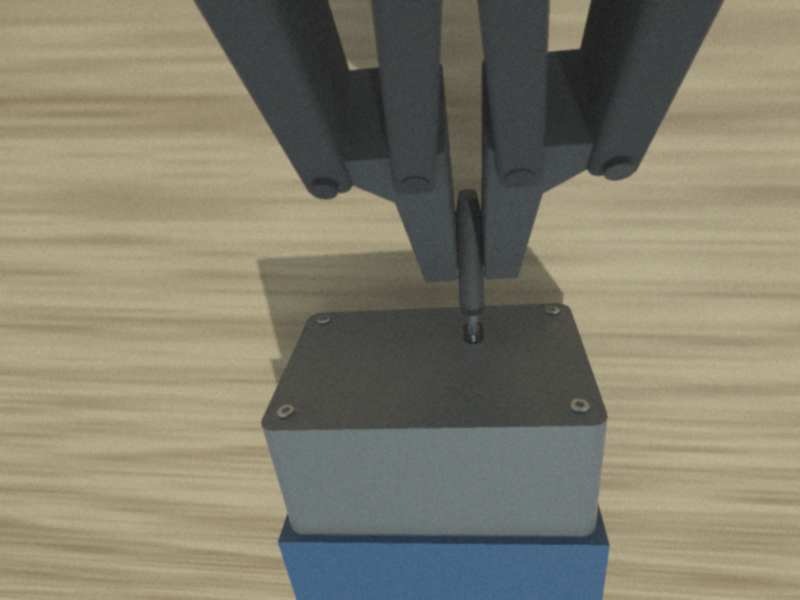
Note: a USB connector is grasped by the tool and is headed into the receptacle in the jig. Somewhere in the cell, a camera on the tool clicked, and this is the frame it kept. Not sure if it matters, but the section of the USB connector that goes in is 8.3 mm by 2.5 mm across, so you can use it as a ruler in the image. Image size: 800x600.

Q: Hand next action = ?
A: It's lined up and straight, so push it straight in.

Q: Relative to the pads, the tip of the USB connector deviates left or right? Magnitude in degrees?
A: 0.0 degrees

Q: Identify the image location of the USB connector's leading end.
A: [473, 327]

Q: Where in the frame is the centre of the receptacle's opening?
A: [473, 332]

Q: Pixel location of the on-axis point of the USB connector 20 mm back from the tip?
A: [470, 260]

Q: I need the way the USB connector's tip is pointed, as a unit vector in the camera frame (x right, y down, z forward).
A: [0.09, 0.87, 0.49]

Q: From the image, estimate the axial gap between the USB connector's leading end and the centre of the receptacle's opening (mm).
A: 1.5

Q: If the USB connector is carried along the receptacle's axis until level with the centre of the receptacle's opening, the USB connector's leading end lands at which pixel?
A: [473, 332]

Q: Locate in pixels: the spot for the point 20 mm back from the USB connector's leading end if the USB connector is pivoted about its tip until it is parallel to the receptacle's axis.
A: [470, 260]
